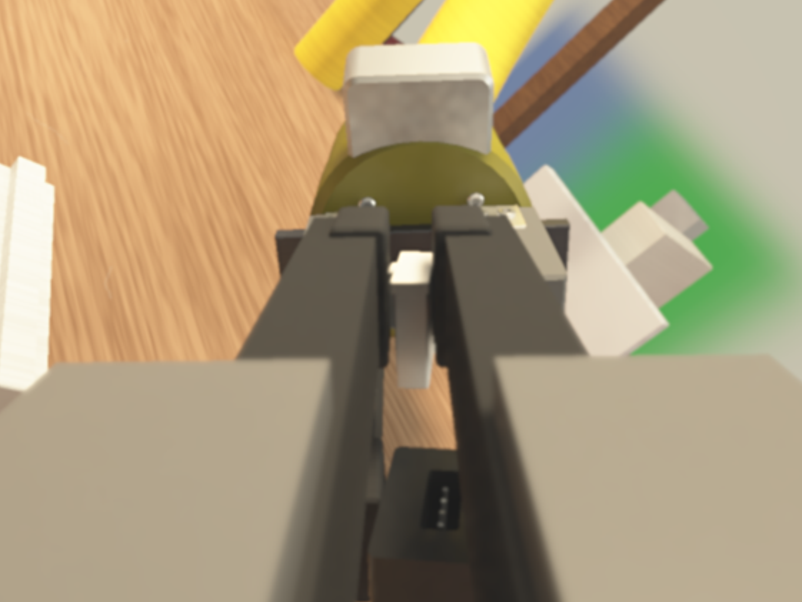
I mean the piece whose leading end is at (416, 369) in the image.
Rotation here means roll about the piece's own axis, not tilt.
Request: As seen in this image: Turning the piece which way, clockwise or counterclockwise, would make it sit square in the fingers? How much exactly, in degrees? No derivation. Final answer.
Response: counterclockwise, 5°
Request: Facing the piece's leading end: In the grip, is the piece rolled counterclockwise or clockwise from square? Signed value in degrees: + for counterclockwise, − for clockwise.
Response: 5
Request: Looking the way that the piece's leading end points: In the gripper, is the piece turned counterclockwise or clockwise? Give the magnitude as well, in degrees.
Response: clockwise, 5°
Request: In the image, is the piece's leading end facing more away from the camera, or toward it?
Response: away
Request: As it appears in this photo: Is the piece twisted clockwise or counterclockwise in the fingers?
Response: clockwise
